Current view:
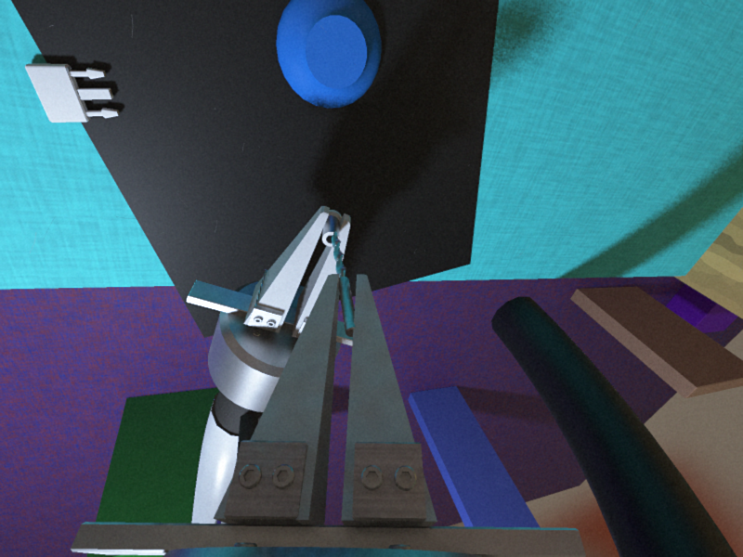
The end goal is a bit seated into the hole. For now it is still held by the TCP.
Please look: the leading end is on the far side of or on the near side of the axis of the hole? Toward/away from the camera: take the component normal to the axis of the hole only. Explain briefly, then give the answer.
Leading end at [335, 235], hole at [330, 239]
Gap along the axis ≈ 1.3 mm
Pushed straight in, it lands at [335, 234]
Its miss has a component of 5.1 px to the near side
Scale that way ≈ 1.71 px/mm
Offset = 5.1 / 1.71 = 3.0 mm
Final answer: near side
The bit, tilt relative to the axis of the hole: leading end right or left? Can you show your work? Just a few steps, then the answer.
Leading end at [335, 235]
50 mm back along its center line: [346, 297]
If it were straight, that would be at [334, 298]
The difference has a component of 11.8 px right
At about 2.54 px/mm, that's 11.8 / 2.54 = 4.6 mm
Its back end leans asin(4.6 / 50) = 5° that way, so its leading end points left
Final answer: left
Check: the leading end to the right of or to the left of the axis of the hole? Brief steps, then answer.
Leading end at [335, 235], hole at [330, 239]
Gap along the axis ≈ 1.3 mm
Pushed straight in, it lands at [335, 234]
Its miss has a component of 4.3 px right
Scale that way ≈ 1.97 px/mm
Offset = 4.3 / 1.97 = 2.2 mm
Final answer: right
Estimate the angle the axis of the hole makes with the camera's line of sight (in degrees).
30
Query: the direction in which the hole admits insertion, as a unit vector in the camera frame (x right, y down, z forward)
[-0.07, -0.59, 0.80]
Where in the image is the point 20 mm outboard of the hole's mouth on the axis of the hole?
[330, 260]
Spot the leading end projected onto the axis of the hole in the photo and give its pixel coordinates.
[330, 240]
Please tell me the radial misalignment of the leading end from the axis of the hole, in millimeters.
3.7
